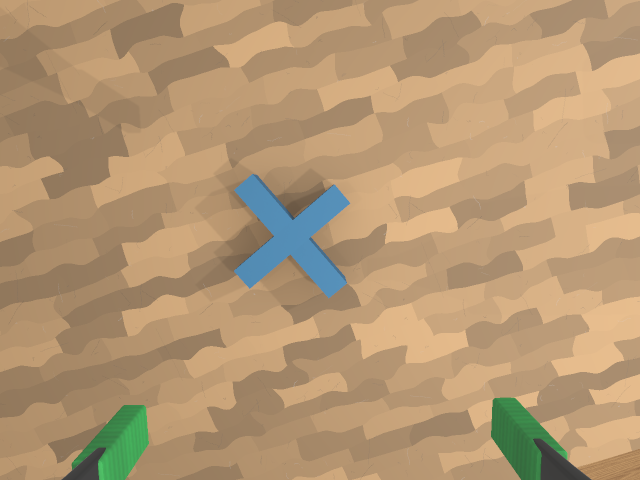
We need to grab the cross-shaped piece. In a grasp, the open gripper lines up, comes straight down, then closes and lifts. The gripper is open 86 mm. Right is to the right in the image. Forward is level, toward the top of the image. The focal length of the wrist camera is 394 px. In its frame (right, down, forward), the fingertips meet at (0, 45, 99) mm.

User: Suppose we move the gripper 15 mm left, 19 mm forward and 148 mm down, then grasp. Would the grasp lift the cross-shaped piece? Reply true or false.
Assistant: true
